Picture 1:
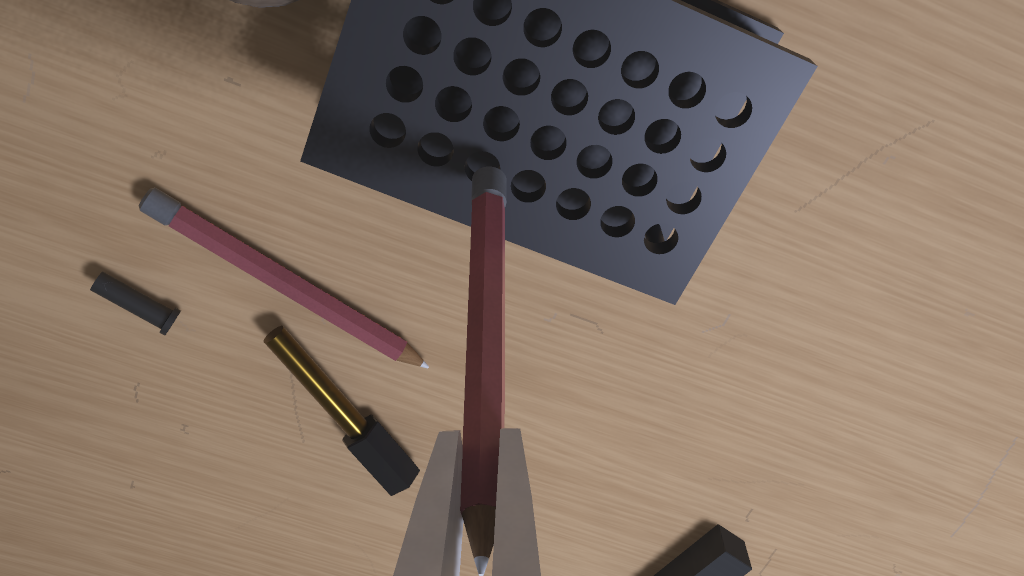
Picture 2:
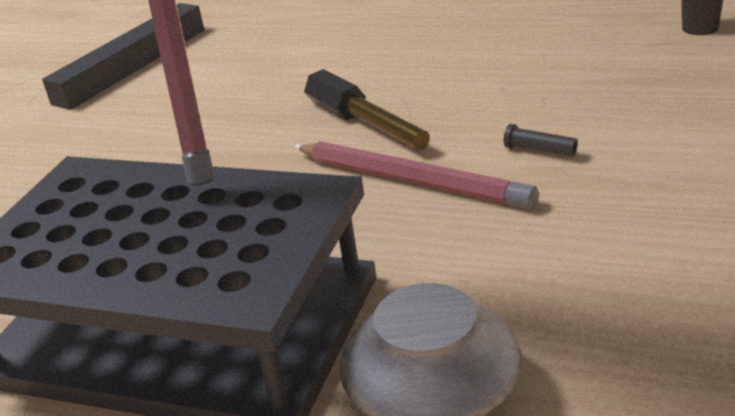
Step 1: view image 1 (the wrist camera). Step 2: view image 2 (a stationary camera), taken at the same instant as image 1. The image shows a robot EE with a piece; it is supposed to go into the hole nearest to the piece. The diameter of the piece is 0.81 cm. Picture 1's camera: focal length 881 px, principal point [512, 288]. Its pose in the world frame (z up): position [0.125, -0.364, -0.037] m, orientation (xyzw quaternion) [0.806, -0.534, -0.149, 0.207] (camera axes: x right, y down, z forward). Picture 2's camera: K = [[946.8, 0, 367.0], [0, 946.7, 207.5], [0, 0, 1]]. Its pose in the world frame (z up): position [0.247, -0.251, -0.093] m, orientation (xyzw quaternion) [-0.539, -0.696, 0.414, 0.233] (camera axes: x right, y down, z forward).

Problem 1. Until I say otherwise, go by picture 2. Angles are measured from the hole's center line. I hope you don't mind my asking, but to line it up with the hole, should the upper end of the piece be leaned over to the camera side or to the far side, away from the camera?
Camera side
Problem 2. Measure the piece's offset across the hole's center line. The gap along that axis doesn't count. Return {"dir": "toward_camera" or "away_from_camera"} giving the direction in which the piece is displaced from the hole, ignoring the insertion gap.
{"dir": "away_from_camera"}
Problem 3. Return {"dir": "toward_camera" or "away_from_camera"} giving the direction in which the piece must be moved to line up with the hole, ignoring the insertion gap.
{"dir": "toward_camera"}
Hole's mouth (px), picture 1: [482, 168]
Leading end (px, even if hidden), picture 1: [489, 177]
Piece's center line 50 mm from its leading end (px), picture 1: [485, 340]
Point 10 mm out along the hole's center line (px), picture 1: [480, 184]
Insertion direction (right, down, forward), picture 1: [0.02, -0.49, 0.87]
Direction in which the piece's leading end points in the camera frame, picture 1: [0.00, -0.74, 0.68]
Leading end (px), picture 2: [201, 182]
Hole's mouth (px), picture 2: [211, 196]
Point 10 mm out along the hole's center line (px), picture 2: [204, 166]
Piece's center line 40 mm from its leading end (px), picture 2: [171, 44]
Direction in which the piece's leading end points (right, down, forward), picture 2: [0.16, 0.95, 0.27]
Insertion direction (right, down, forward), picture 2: [0.12, 0.83, 0.55]
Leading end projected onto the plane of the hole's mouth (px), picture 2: [205, 196]
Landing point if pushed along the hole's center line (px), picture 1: [490, 169]
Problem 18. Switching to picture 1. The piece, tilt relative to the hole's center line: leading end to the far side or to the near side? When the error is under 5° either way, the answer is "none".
Near side
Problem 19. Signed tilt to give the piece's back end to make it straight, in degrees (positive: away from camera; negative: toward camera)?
-17.5°
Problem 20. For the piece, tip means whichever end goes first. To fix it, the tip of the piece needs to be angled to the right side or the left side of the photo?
It needs to be angled to the right side.
